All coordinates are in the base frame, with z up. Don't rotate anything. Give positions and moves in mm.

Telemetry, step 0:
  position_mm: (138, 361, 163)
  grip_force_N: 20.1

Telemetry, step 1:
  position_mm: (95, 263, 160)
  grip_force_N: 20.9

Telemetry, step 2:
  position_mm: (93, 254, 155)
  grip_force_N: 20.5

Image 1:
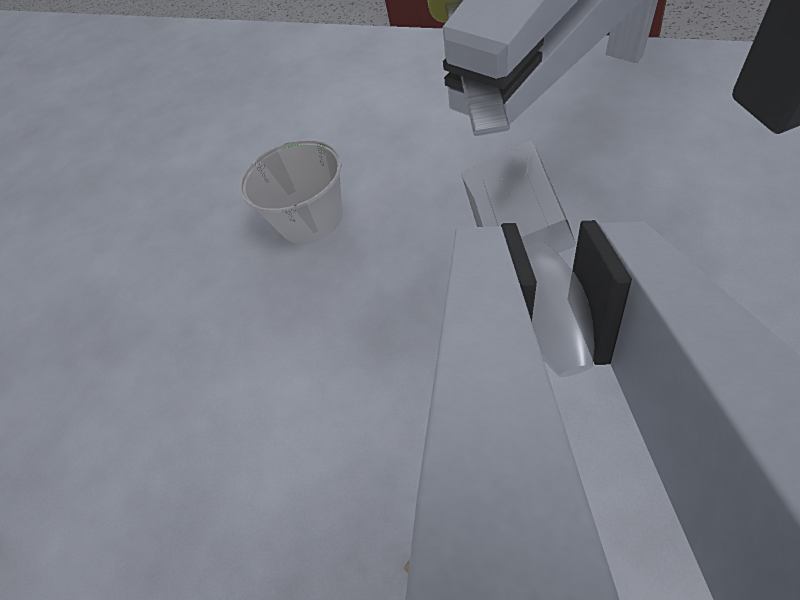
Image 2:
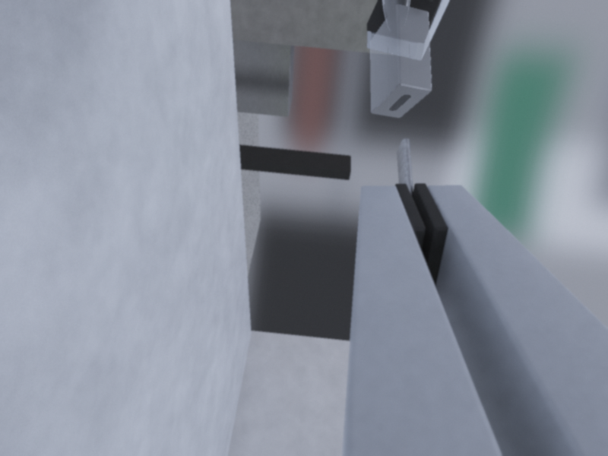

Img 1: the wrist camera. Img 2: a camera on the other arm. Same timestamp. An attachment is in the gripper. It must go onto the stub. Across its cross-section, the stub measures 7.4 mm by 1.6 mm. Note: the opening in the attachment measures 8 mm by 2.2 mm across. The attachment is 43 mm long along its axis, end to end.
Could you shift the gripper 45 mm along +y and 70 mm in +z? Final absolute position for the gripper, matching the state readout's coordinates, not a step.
(93, 299, 225)

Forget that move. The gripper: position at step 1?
(95, 263, 160)
